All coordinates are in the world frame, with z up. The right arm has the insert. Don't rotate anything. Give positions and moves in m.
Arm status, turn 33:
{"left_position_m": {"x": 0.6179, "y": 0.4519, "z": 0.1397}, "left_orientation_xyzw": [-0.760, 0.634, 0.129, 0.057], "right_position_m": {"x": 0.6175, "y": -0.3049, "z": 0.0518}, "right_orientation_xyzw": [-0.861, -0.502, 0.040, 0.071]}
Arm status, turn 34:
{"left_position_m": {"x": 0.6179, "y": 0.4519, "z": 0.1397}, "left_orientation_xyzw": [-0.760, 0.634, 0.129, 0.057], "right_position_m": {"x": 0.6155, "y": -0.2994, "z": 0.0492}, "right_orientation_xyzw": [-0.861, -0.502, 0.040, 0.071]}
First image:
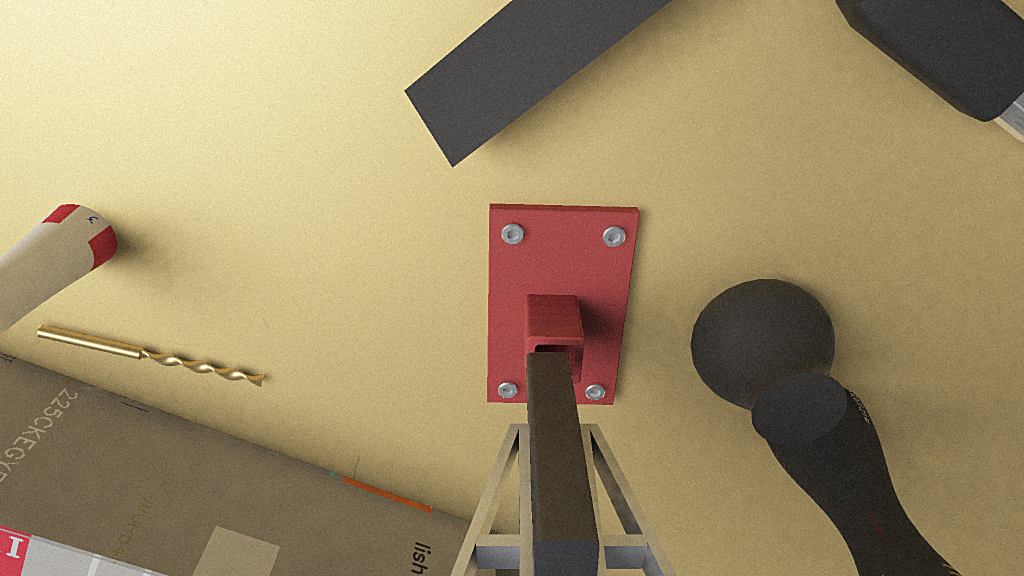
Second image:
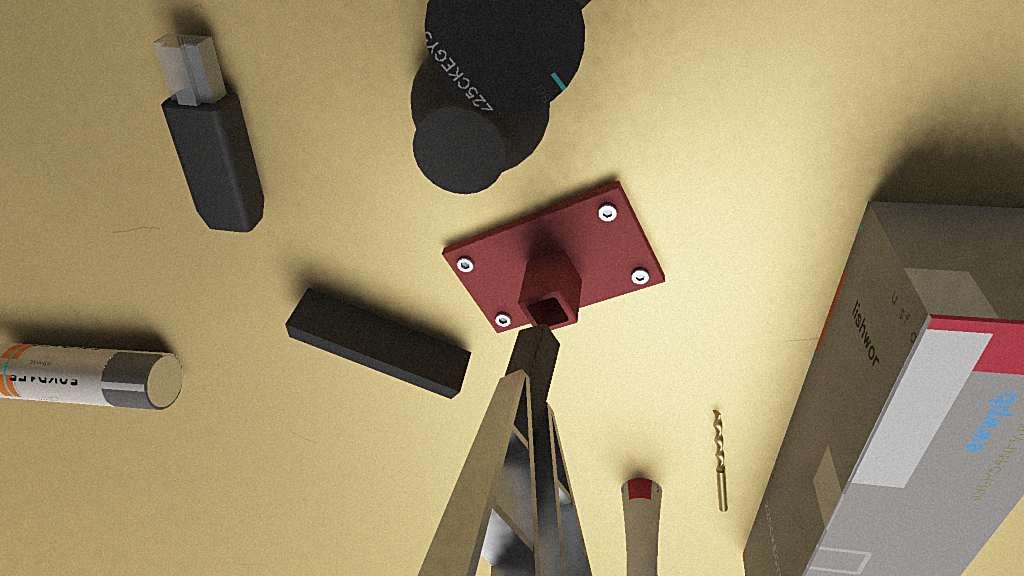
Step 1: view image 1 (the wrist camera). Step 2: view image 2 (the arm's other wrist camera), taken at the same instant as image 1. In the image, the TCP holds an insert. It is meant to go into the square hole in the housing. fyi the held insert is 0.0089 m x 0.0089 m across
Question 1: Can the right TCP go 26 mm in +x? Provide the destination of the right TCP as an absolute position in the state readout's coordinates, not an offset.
{"x": 0.6415, "y": -0.2994, "z": 0.0492}
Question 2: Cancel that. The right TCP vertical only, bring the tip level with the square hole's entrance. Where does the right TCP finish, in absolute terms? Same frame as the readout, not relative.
{"x": 0.6155, "y": -0.2994, "z": 0.0424}
